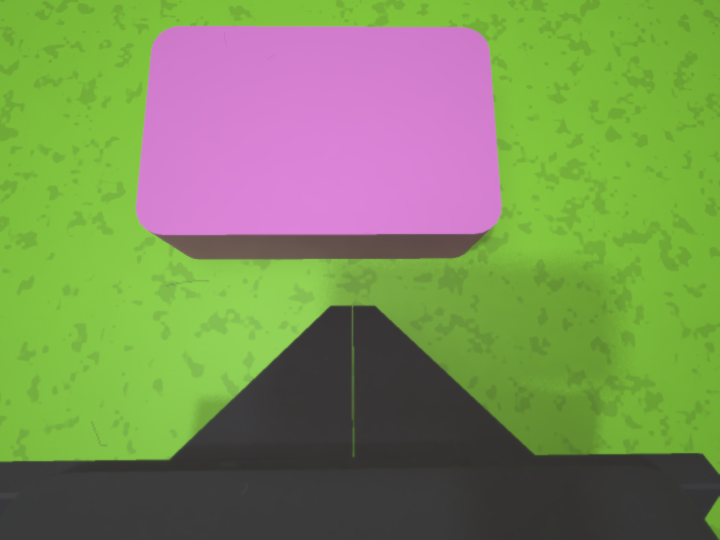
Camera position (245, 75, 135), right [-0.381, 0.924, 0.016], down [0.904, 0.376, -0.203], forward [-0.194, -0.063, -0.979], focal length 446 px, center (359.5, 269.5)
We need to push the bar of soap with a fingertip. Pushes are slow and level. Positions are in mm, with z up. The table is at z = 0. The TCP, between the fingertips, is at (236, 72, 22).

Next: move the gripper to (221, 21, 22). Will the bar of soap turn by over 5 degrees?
Yes

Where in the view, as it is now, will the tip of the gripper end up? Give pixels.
(199, 197)

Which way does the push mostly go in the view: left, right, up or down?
left

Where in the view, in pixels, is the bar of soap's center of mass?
(324, 149)

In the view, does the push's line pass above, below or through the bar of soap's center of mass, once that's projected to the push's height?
Below it

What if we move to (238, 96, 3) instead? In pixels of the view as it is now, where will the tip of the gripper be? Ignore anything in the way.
(429, 365)

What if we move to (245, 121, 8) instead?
(506, 427)

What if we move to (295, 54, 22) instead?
(181, 533)
